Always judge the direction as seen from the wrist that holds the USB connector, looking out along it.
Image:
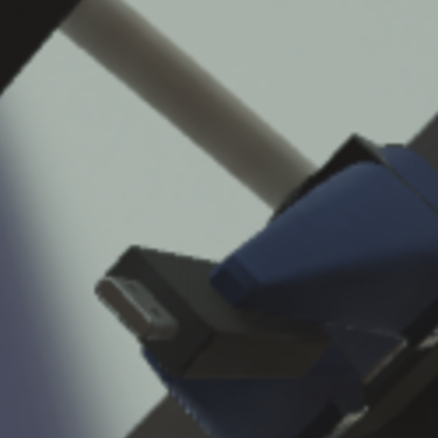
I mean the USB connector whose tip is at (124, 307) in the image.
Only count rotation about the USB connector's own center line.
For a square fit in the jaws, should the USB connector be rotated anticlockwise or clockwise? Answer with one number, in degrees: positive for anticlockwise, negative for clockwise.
1
